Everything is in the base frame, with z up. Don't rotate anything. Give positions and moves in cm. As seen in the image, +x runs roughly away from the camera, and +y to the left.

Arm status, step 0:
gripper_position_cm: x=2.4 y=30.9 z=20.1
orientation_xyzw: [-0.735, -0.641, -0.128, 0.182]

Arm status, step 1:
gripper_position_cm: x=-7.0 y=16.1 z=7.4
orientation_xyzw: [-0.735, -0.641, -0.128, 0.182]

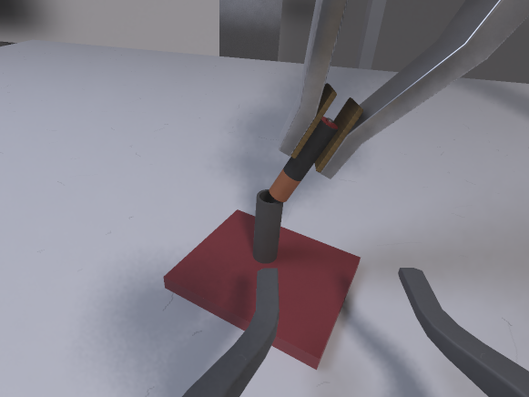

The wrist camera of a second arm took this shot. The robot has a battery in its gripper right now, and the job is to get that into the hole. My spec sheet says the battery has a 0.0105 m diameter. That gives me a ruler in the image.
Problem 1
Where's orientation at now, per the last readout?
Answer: [-0.735, -0.641, -0.128, 0.182]
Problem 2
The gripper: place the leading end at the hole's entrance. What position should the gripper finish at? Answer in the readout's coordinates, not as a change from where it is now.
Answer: x=-6.6 y=16.4 z=7.0
